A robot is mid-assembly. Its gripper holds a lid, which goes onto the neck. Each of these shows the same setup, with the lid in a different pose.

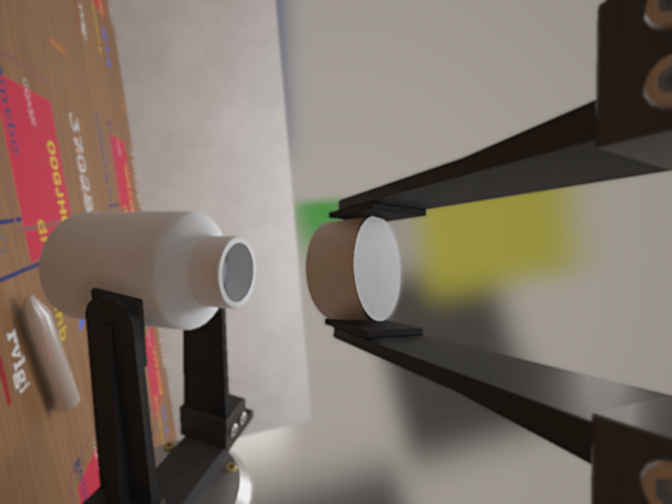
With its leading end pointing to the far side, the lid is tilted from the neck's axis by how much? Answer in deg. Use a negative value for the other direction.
+15

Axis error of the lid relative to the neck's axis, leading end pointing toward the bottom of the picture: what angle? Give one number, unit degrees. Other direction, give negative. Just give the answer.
+4

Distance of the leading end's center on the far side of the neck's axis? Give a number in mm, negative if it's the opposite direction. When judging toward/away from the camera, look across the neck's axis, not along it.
+0.1

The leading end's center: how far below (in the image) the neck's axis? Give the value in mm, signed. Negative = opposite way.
-1.9

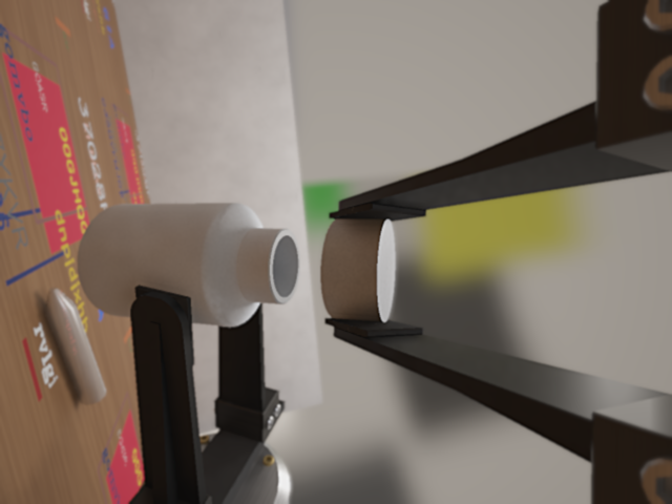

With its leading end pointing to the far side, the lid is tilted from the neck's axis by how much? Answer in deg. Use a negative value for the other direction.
0

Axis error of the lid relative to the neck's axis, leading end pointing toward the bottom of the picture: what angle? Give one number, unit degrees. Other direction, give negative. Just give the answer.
0

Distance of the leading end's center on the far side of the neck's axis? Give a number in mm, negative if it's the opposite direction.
0.0

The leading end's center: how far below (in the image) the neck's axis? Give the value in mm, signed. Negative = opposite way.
0.0

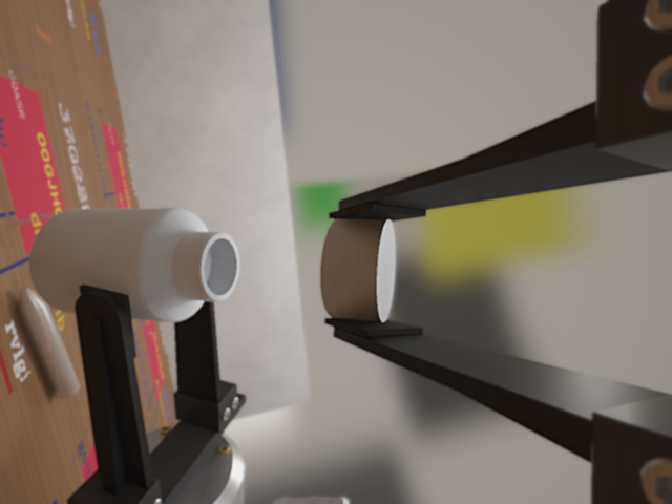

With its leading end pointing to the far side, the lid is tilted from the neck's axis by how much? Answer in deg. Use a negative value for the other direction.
0

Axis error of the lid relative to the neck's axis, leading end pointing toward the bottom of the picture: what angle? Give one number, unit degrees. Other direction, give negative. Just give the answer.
-1

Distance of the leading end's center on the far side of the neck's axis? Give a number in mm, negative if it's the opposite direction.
-3.5

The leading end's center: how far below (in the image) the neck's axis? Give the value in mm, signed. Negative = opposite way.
-1.2
